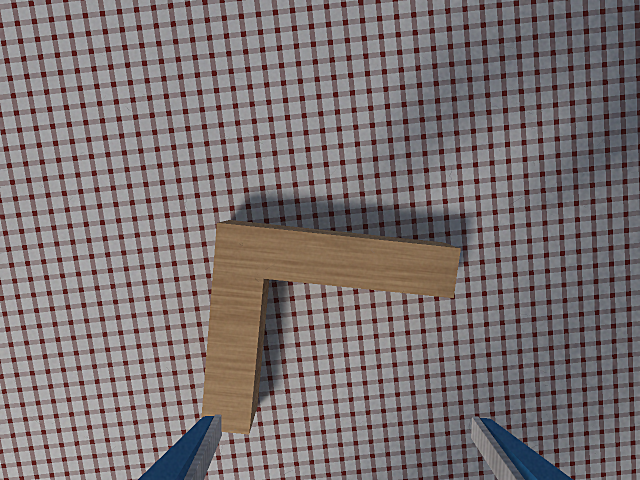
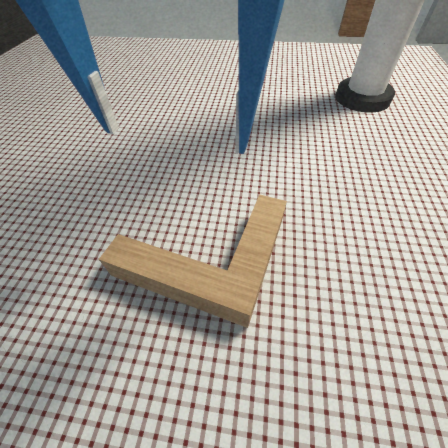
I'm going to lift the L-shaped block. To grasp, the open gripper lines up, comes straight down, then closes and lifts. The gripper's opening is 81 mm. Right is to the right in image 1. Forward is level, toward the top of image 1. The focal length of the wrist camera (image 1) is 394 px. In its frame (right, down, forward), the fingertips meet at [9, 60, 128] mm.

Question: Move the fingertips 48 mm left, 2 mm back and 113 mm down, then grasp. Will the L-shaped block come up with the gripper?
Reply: Yes.

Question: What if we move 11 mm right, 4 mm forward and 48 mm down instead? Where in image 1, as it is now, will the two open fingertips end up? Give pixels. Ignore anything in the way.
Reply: [272, 354] and [454, 356]

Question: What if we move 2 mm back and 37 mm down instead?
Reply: [243, 379] and [436, 380]

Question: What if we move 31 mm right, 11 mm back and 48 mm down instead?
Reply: [317, 386] and [497, 387]

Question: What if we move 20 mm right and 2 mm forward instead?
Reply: [284, 417] and [533, 419]

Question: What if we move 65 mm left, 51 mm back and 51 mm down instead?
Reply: [112, 466] and [286, 468]

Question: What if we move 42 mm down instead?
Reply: [245, 369] and [433, 370]

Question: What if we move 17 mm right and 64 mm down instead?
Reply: [289, 350] and [455, 351]

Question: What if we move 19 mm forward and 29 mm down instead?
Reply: [238, 337] and [444, 339]
